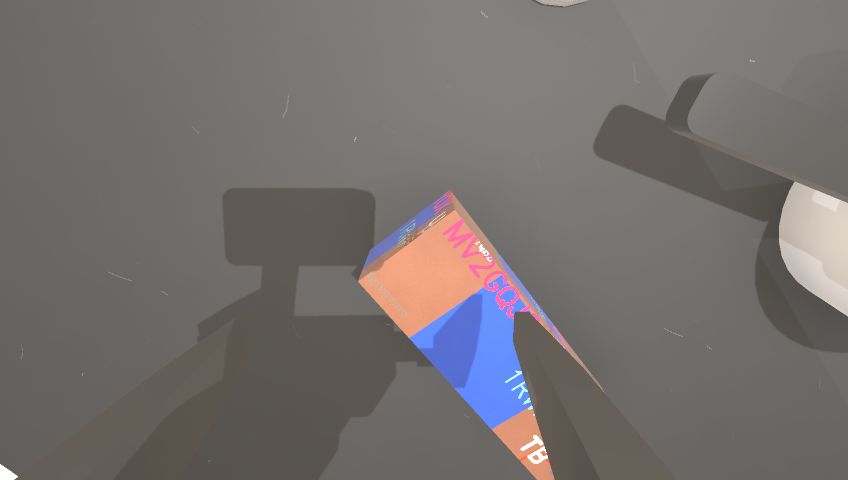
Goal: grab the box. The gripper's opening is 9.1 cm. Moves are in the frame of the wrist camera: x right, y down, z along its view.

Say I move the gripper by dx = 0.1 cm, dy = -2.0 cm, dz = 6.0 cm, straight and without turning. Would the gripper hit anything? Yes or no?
Yes

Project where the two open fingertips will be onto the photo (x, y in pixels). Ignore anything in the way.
(305, 263) and (488, 260)

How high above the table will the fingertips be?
2.4 cm

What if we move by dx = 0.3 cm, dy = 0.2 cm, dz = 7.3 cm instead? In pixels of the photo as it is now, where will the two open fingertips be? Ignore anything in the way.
(317, 303) and (489, 300)

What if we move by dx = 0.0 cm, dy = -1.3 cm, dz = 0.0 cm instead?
(254, 293) and (513, 289)

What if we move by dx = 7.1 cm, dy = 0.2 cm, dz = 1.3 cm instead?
(454, 329) and (694, 325)

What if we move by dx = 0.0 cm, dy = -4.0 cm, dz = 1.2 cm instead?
(267, 219) and (506, 214)
